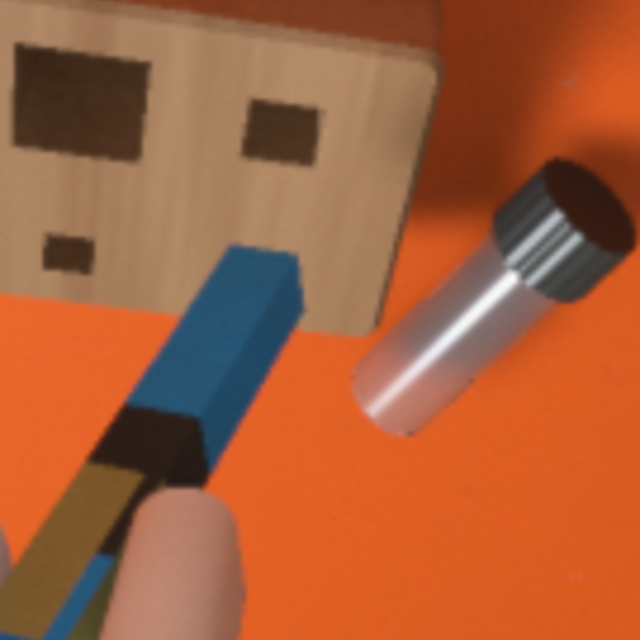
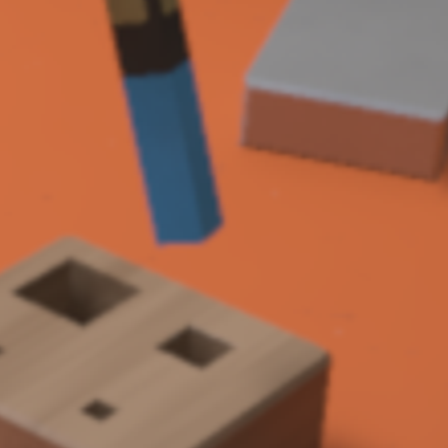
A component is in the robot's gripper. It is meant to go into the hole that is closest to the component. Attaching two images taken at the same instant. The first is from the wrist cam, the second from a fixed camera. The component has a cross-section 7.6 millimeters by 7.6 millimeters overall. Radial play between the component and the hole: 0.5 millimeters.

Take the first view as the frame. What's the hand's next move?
Swing the component's rear end 19 degrees to the right, pivoting on its tip. Twist it 15 degrees clockwise, as seen from its rear end. Shift the component 3.3 mm nearer to the camera. Then slide it straight in.
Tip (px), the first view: [268, 277]
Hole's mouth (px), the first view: [283, 134]
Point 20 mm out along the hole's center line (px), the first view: [274, 253]
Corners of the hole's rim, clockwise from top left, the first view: [251, 99], [327, 110], [315, 168], [241, 158]
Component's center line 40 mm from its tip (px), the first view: [87, 570]
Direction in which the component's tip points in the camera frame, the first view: [0.29, -0.54, 0.79]
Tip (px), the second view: [190, 235]
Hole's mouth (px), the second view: [196, 346]
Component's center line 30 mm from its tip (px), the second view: [148, 29]
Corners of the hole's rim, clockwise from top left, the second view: [155, 347], [190, 324], [236, 345], [201, 368]
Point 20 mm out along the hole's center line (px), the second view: [205, 228]
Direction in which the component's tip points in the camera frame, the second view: [0.20, 0.88, 0.44]
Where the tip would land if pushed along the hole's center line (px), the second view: [181, 354]
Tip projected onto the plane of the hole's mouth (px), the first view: [278, 156]
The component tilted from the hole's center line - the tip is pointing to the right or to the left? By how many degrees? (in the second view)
Right, 15 degrees
